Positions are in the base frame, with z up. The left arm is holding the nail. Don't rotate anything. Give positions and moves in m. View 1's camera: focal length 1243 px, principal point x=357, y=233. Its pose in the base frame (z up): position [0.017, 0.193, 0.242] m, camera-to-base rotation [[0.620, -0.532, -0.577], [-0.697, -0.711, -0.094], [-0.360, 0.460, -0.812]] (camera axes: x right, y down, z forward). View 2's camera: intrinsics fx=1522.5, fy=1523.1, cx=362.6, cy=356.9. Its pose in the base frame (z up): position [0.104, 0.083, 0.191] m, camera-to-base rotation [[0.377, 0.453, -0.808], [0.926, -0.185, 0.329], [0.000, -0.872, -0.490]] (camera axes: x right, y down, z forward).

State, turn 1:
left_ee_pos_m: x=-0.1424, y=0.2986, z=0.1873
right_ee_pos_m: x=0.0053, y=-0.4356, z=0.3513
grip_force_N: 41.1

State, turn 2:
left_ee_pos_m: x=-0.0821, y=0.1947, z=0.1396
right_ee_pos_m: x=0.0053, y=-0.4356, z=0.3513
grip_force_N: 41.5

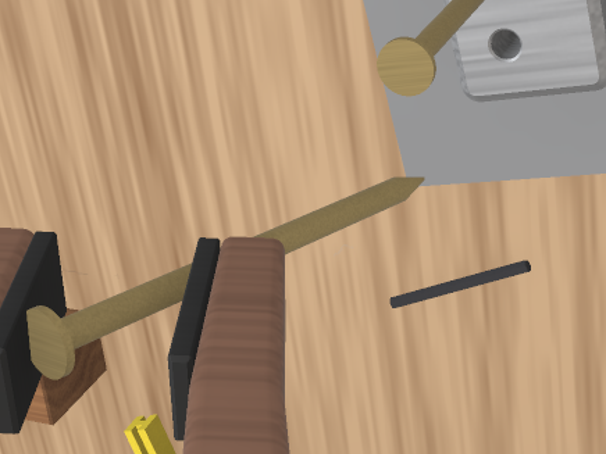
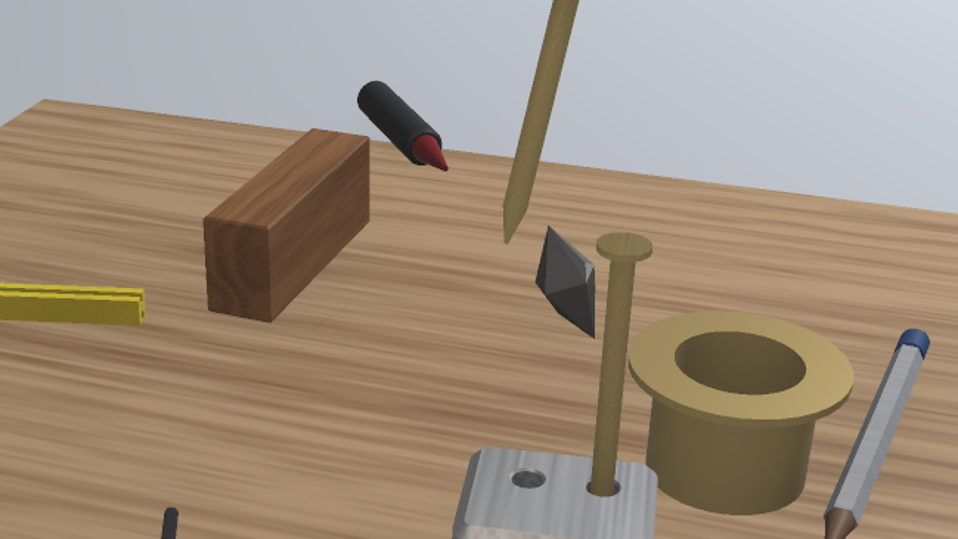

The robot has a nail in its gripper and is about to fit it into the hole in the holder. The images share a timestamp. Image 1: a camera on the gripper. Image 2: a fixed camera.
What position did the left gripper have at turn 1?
x=-0.1424, y=0.2986, z=0.1873
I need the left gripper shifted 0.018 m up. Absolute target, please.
x=-0.0821, y=0.1947, z=0.1576
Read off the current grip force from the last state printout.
41.5 N
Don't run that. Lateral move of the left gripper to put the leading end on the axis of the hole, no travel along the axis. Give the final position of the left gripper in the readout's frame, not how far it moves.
x=-0.0773, y=0.1979, z=0.1396
